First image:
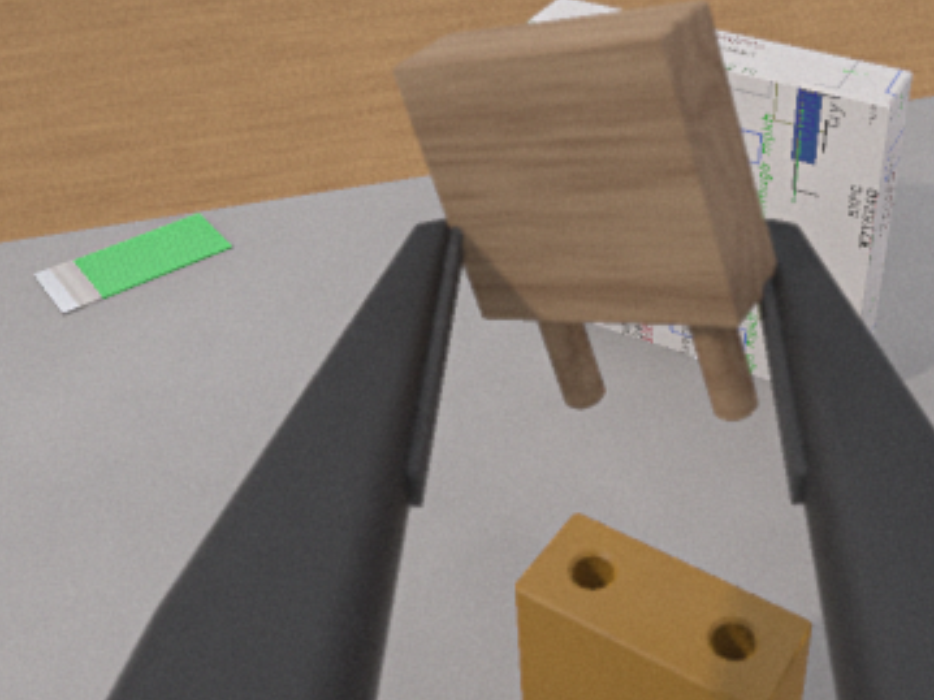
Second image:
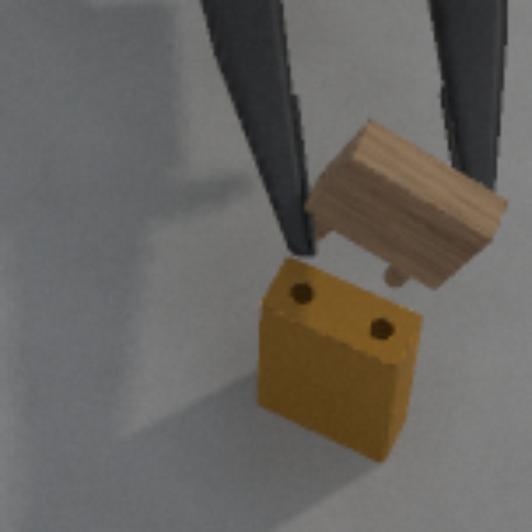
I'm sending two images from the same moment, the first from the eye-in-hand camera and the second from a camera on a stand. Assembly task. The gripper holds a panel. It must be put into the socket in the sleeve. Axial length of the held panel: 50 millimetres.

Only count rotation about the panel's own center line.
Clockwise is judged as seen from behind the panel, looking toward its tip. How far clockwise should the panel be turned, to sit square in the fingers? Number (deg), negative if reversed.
-31
